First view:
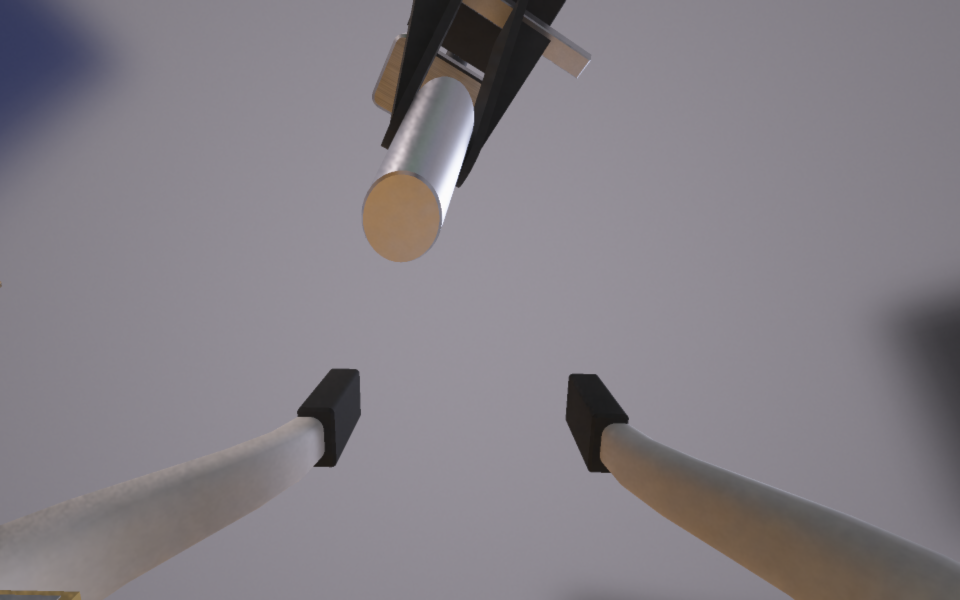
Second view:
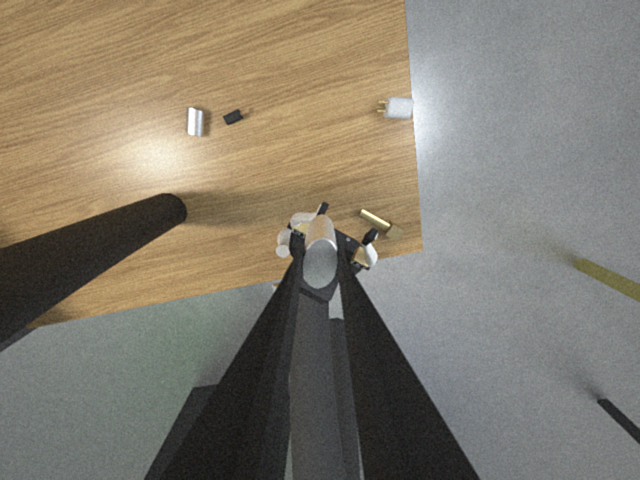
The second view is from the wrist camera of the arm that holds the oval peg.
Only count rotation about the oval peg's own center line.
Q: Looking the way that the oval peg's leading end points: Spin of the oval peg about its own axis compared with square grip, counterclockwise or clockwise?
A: Clockwise
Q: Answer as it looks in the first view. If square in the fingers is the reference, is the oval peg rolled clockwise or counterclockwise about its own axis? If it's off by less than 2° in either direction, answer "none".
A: Counterclockwise
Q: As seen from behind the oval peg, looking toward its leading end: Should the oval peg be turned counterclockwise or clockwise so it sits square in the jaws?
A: Counterclockwise
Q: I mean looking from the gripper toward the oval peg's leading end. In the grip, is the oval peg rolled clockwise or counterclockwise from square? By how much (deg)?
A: Clockwise, 9°
